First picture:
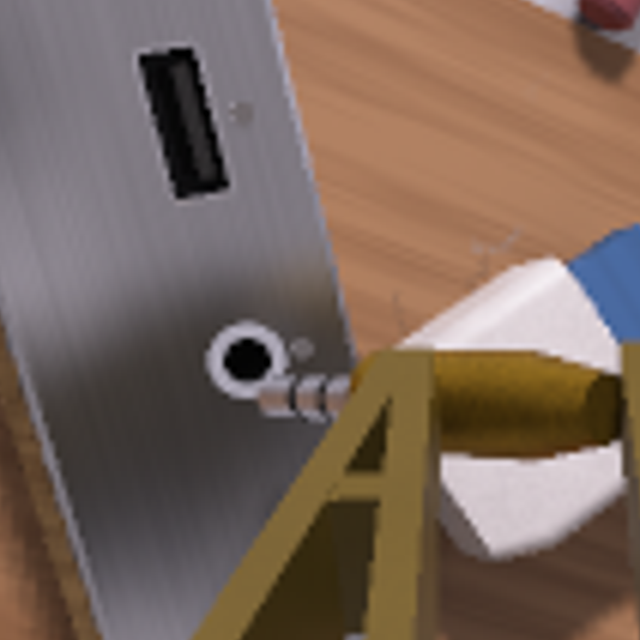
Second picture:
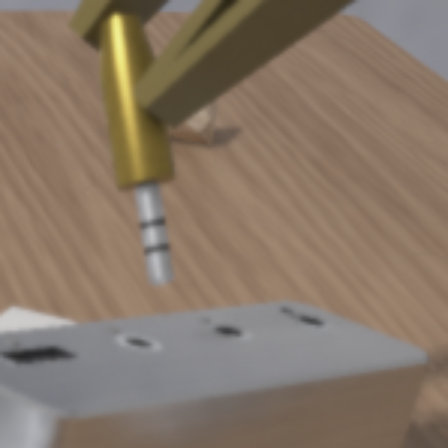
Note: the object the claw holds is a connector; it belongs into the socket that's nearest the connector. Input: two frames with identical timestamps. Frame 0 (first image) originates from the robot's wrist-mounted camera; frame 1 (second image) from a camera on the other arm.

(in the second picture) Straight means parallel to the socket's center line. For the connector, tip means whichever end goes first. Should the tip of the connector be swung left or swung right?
It should be swung left.

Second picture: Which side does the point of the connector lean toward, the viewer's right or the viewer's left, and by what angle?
The viewer's right, 23°

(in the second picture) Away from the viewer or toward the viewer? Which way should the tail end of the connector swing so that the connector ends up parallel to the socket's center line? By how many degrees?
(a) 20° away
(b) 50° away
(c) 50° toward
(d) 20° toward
d

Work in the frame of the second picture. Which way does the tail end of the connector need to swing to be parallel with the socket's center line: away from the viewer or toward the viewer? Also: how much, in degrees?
toward, 20°

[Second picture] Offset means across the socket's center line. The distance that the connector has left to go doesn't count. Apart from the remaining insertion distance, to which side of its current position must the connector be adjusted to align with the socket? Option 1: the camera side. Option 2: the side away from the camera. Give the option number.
1

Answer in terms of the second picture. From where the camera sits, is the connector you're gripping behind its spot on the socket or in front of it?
Behind
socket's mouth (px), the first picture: (247, 360)
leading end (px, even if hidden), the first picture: (269, 395)
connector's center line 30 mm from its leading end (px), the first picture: (537, 406)
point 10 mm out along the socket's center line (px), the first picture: (269, 377)
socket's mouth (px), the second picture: (138, 342)
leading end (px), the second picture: (162, 283)
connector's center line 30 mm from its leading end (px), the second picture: (128, 69)
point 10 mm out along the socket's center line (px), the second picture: (155, 274)
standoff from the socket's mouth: 8.7 mm
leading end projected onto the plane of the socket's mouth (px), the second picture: (147, 342)
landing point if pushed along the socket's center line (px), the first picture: (250, 380)

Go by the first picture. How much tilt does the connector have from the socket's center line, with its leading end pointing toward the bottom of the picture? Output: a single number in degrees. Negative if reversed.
4
